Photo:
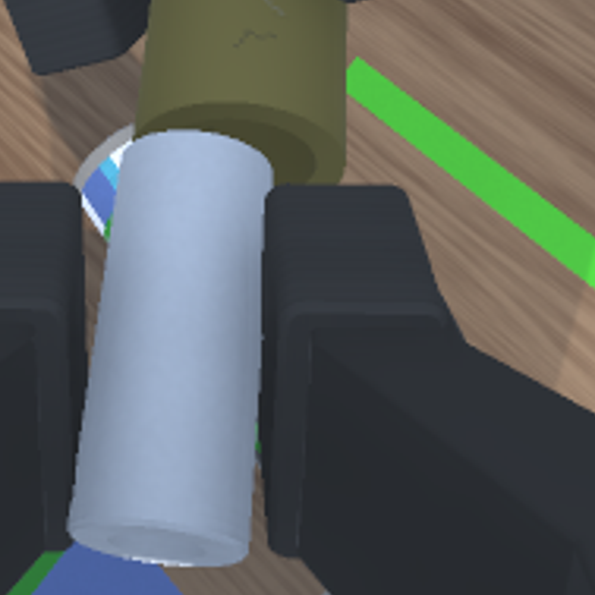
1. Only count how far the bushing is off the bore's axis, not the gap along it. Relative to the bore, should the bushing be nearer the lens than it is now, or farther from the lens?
Farther

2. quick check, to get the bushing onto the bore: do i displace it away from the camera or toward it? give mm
away from the camera, 2.5 mm

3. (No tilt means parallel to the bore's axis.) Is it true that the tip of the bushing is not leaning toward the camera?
No

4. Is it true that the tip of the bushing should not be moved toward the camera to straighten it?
Yes

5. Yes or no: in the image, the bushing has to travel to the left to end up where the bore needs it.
No
